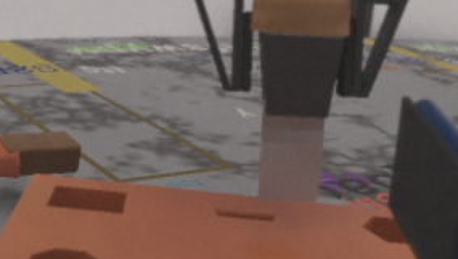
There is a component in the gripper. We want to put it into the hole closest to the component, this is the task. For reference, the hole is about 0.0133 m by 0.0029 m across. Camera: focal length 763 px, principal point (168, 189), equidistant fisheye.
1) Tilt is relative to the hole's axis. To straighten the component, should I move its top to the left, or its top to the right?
Top to the right

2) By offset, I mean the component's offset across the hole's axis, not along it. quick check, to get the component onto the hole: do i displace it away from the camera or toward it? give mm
away from the camera, 2 mm

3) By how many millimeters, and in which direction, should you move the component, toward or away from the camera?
2 mm away from the camera

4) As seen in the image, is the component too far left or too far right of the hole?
Too far right

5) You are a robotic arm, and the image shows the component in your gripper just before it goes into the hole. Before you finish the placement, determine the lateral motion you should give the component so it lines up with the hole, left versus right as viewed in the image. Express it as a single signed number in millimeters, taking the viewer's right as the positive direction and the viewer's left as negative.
-8 mm
